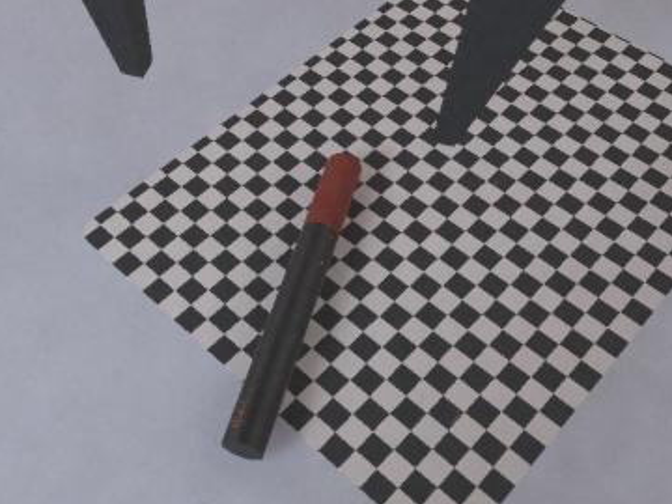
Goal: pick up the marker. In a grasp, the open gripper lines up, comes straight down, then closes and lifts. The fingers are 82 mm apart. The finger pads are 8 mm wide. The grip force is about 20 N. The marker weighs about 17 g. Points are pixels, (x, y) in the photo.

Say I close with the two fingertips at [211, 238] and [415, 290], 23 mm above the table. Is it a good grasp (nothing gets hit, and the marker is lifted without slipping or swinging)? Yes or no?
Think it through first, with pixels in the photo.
Way in: clear.
Between the pads: nothing. They close 7 mm short of it.
Answer: No
